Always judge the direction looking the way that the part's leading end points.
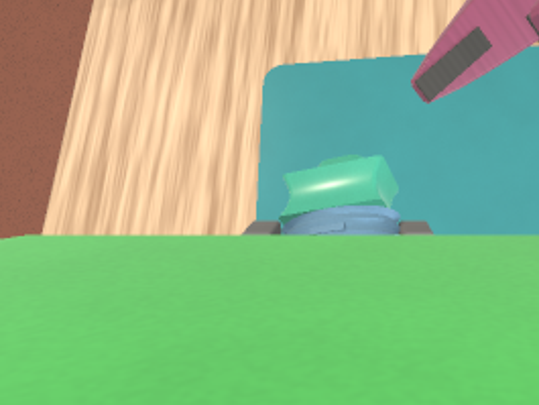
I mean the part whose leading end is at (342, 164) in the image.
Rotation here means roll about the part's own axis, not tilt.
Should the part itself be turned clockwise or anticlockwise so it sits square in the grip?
Clockwise
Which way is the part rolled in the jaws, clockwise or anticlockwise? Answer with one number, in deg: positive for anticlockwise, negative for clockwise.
19
